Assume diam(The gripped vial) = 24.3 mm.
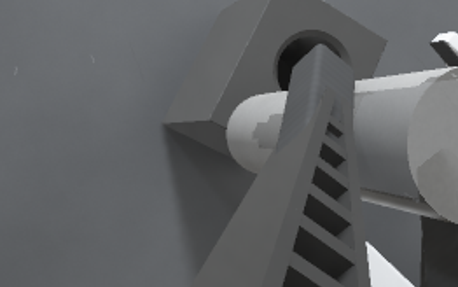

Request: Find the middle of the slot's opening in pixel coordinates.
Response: [314, 72]

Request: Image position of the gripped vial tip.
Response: [265, 133]

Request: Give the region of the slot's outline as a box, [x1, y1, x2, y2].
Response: [278, 35, 347, 109]

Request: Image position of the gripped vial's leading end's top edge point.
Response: [261, 98]

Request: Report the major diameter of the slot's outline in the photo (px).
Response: 75 px

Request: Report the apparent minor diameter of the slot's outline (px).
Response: 68 px

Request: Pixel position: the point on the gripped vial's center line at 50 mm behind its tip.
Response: [321, 136]

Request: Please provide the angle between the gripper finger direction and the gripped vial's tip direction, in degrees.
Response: 41.2°

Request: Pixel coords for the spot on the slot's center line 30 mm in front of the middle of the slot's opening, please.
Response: [352, 64]

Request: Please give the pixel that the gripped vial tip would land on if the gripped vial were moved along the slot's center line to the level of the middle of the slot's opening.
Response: [251, 133]

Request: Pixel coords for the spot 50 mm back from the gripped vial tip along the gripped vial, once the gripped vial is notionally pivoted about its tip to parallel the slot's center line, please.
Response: [331, 133]

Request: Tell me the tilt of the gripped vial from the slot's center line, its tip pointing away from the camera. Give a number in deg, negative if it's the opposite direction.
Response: 3.2

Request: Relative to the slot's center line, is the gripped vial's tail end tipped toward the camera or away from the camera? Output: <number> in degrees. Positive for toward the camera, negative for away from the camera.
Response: 3.2

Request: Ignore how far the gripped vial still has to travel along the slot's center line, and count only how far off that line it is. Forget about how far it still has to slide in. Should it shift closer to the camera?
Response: No

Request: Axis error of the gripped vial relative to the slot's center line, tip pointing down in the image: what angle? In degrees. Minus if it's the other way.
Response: -0.4
